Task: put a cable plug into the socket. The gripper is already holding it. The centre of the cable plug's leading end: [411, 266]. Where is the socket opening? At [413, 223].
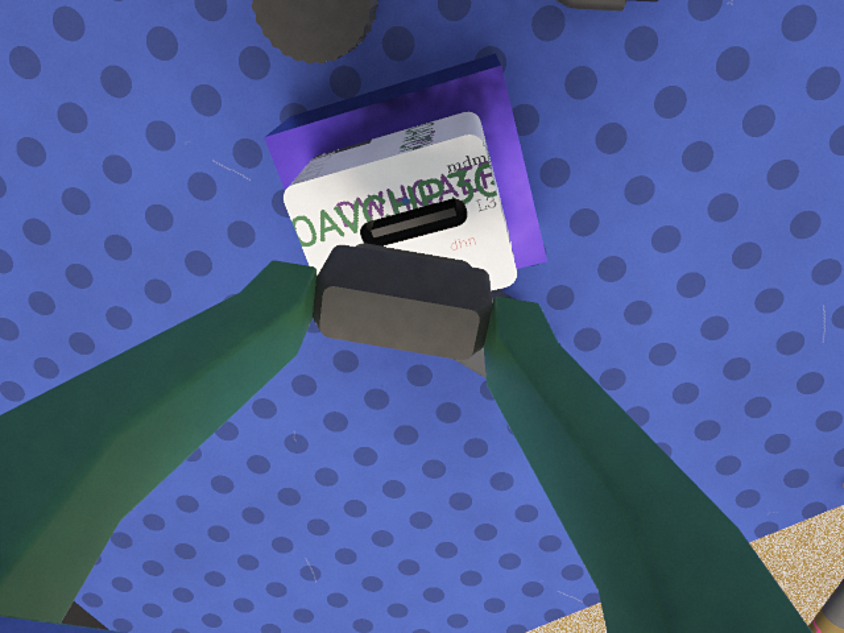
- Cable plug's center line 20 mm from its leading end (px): [404, 297]
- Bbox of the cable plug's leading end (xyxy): [351, 243, 472, 288]
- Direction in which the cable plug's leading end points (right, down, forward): [0.06, -0.41, 0.91]
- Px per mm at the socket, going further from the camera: 3.4
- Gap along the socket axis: 25 mm
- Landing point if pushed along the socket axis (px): [417, 231]
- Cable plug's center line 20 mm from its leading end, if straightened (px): [405, 301]
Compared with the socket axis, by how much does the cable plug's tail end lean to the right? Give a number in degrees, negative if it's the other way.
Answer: -1
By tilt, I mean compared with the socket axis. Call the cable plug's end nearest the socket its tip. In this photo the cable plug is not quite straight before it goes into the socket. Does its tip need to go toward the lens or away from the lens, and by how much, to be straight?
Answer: Toward the lens, 2°
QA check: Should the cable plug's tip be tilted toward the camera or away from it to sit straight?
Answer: The tip should be tilted 2° toward the camera.
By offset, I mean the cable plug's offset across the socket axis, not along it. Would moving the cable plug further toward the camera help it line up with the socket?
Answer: Yes
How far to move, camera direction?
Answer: 2 mm toward the camera.
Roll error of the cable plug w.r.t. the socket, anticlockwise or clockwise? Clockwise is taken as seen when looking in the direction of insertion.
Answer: Clockwise
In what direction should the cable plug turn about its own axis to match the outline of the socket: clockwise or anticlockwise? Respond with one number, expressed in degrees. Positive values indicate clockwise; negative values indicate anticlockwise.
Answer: -26
